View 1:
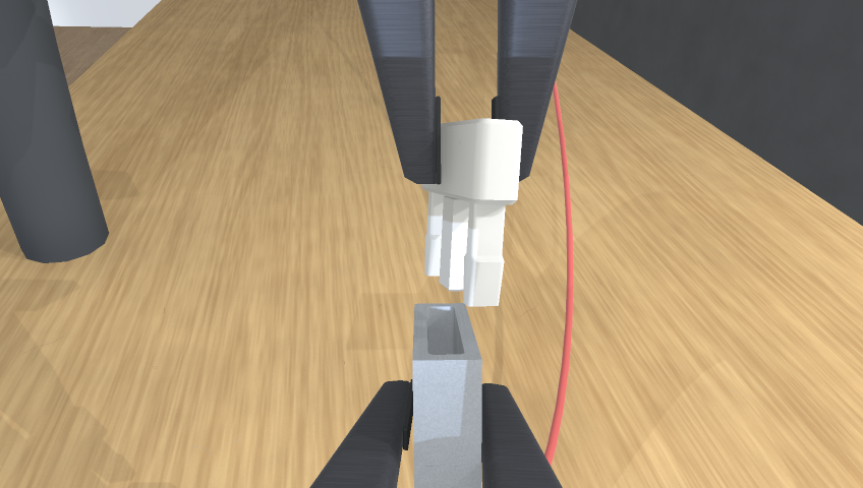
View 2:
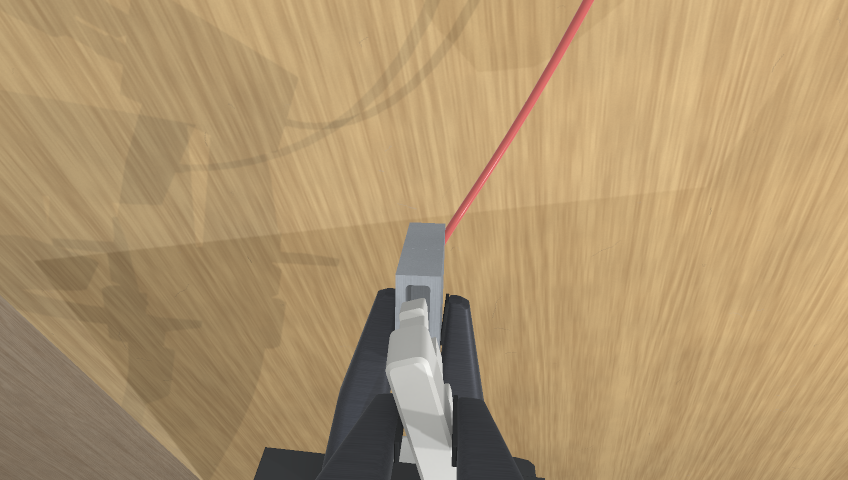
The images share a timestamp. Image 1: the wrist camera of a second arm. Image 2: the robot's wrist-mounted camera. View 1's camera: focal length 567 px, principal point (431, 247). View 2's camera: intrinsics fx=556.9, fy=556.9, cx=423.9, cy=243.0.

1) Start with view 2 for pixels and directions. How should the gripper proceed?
Swing the grasped buckle's tail end 3 degrees to the left, pivoting on its leading end. Twist it 16 degrees clockwise, as seen from its tail end. Shift the grasped buckle 4 mm to the left and 3 mm further from the camera. Then guide it straight in.
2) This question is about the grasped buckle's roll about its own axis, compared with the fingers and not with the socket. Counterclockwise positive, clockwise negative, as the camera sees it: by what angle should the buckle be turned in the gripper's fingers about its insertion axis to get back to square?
-16°
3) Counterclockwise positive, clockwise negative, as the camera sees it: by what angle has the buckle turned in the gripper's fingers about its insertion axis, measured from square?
16°
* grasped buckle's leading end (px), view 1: (457, 287)
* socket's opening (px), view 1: (442, 327)
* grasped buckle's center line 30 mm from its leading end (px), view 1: (465, 163)
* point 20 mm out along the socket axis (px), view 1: (442, 245)
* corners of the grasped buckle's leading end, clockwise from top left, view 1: (424, 273), (449, 272), (499, 305), (468, 306)
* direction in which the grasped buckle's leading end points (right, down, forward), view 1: [-0.05, 0.99, 0.16]
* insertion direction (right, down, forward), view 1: [0.01, 0.99, 0.16]
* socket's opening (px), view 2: (417, 340)
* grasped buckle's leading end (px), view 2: (427, 349)
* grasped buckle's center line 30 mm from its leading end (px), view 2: (427, 411)
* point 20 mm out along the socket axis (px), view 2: (412, 375)
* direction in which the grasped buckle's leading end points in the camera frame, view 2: [0.00, -0.35, 0.94]
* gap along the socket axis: 9 mm
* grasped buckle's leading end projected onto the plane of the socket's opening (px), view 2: (429, 334)
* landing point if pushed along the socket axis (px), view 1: (457, 324)
